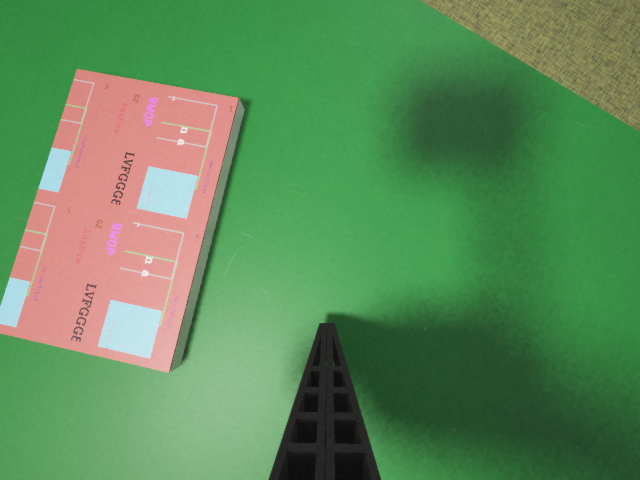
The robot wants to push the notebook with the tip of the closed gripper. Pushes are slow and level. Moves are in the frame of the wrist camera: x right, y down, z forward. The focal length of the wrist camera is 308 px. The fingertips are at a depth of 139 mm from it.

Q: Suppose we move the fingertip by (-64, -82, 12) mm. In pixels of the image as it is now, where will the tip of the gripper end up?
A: (196, 158)

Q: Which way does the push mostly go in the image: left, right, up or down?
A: up

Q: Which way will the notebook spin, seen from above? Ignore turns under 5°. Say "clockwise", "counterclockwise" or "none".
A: counterclockwise
